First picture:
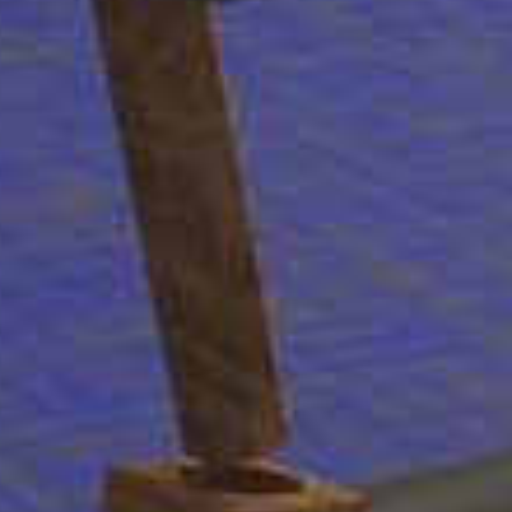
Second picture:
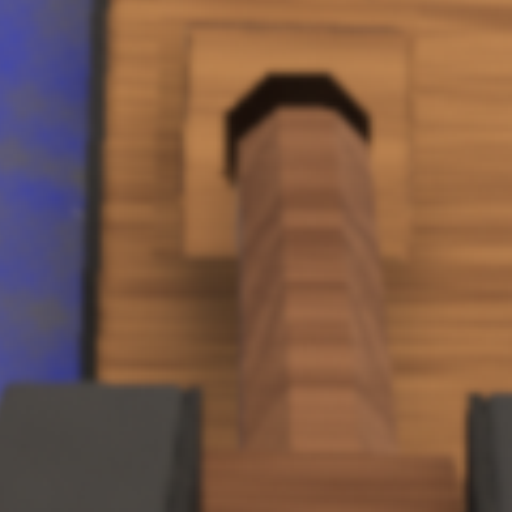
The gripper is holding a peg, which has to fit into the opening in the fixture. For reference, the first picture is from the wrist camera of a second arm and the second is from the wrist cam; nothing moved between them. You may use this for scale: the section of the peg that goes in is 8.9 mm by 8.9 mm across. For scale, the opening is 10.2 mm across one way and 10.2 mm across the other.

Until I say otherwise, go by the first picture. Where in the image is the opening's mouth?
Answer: (239, 478)

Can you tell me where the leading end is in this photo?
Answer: (237, 437)

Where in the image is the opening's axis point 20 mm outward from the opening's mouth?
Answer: (270, 245)

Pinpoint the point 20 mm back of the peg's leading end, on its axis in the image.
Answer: (195, 224)

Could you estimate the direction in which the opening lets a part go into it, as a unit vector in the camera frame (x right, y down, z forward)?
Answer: [-0.14, 0.98, 0.15]

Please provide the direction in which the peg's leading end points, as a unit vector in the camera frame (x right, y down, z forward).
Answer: [0.14, 0.89, 0.44]

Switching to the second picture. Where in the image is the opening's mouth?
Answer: (297, 146)

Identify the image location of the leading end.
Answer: (303, 167)

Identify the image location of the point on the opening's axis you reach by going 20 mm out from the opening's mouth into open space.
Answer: (310, 169)

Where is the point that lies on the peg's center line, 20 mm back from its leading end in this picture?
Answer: (311, 321)

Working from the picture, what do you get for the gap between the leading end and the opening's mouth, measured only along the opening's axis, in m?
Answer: 0.004 m

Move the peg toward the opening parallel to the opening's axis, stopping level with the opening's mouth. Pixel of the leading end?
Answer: (300, 163)

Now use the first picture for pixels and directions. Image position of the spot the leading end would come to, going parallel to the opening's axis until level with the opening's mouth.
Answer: (231, 480)

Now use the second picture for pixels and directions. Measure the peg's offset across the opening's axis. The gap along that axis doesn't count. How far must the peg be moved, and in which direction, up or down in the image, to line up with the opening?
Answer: 1 mm up

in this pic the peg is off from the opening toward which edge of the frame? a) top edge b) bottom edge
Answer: b

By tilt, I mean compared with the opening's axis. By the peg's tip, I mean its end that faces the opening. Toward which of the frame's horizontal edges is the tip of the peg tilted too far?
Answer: Toward the top edge
